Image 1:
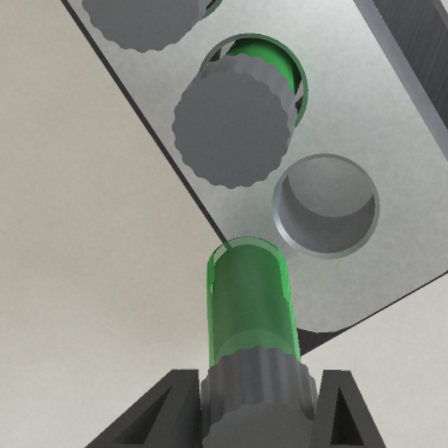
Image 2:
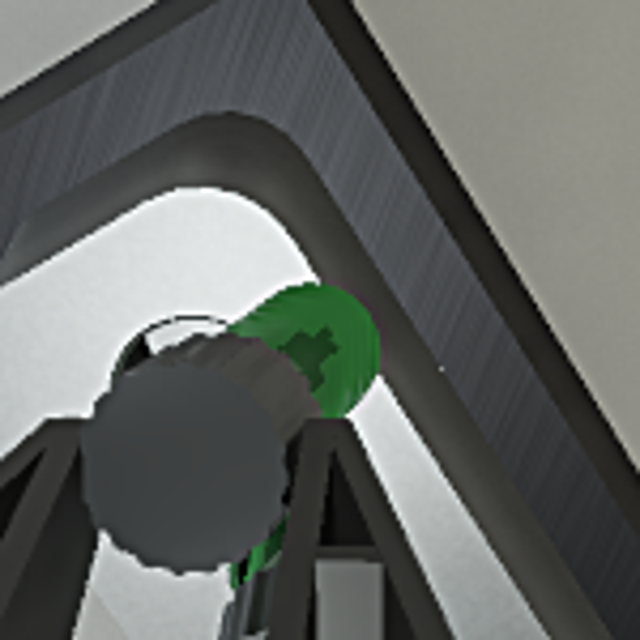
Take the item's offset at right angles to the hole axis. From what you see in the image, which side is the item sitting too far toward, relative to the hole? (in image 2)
The right

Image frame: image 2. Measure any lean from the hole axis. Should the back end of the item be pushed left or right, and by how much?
Right, 10°

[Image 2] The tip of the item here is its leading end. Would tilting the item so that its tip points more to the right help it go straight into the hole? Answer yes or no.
no

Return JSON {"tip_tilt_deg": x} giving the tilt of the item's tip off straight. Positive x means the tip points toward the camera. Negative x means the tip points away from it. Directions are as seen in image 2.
{"tip_tilt_deg": -8}

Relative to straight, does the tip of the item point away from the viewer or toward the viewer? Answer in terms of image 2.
away

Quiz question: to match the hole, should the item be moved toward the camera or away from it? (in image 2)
Away from it
